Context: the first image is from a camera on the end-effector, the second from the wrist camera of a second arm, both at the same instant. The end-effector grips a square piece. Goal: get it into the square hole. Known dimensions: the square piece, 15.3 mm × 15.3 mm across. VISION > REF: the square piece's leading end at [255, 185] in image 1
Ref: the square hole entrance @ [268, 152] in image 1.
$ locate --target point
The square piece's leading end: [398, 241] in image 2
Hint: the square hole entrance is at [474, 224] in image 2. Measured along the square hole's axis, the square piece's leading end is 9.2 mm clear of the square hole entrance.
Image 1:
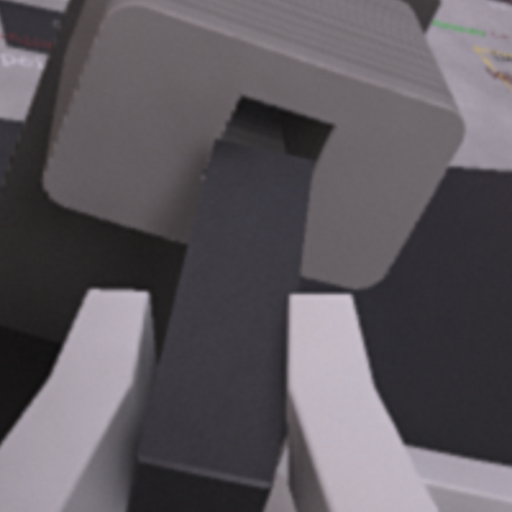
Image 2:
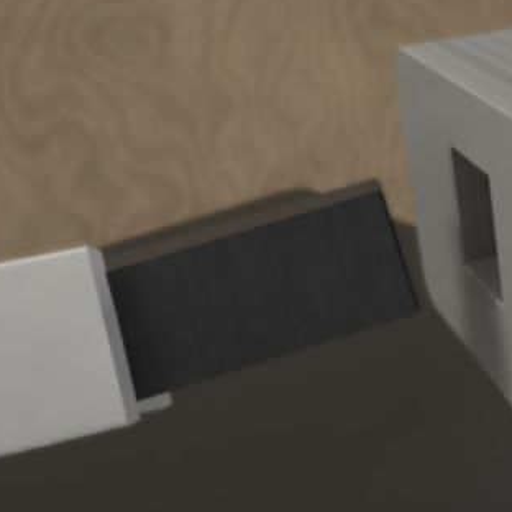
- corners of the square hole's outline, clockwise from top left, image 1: [241, 96], [335, 126], [294, 205], [203, 177]
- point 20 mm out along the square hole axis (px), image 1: [280, 225]
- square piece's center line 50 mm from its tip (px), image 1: [208, 439]
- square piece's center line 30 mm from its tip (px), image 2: [158, 315]
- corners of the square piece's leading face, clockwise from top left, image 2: [379, 180], [383, 192], [419, 307], [412, 284]
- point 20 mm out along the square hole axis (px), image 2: [314, 258]
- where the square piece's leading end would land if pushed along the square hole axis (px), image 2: [469, 226]
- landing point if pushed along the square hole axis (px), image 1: [251, 153]
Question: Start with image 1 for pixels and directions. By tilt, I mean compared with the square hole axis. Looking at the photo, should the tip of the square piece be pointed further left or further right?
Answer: It should be pointed further left.
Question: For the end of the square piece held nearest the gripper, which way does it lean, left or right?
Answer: left
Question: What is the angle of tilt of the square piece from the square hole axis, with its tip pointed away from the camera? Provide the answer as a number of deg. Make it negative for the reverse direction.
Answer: -3
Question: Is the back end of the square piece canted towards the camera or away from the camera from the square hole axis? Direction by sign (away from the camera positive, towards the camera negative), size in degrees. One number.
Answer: 3
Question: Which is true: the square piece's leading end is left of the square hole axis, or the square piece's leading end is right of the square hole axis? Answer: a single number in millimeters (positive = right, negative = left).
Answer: -2.8
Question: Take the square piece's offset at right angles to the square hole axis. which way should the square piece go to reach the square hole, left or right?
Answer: right
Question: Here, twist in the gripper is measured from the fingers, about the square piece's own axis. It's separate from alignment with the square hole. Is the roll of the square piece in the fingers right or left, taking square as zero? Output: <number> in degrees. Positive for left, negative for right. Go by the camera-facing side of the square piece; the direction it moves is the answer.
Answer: -12
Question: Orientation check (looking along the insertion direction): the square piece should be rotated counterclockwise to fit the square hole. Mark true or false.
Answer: False
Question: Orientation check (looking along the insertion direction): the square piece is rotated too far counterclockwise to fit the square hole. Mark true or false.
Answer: True
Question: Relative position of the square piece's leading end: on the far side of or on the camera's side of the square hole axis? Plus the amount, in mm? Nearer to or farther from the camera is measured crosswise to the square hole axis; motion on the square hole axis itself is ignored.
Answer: camera's side, 0.3 mm
